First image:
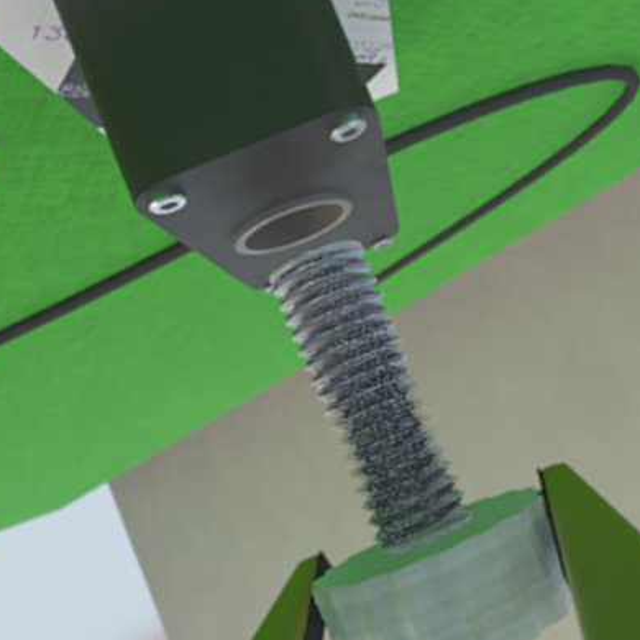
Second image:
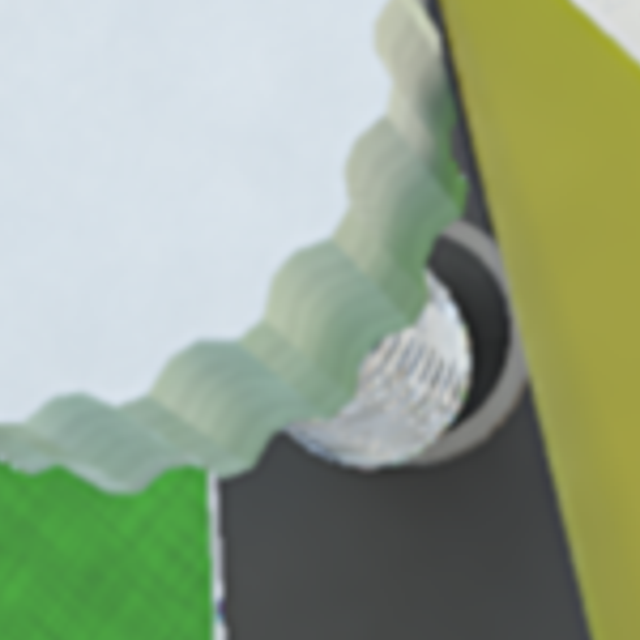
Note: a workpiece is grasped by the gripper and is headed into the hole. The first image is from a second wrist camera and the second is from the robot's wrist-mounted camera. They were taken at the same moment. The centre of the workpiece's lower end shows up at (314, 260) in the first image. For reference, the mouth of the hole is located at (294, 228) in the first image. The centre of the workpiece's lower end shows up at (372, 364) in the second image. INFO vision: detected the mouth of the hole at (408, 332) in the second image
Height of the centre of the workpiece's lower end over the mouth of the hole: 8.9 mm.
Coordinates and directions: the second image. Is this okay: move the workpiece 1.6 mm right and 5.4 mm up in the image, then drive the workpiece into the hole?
Yes. It's already straight, so go ahead.
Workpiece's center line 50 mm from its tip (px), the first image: (412, 497)
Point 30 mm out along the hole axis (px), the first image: (349, 364)
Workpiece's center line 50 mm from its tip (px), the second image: (191, 191)
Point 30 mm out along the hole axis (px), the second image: (320, 238)
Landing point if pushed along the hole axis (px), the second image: (397, 388)
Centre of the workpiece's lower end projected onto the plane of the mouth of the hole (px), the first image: (297, 218)
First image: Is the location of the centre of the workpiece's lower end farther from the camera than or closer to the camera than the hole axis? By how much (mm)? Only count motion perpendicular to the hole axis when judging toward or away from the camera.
Closer, 5.5 mm
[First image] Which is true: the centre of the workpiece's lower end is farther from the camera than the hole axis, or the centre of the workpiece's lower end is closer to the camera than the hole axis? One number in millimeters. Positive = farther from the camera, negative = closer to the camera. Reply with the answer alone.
-5.5
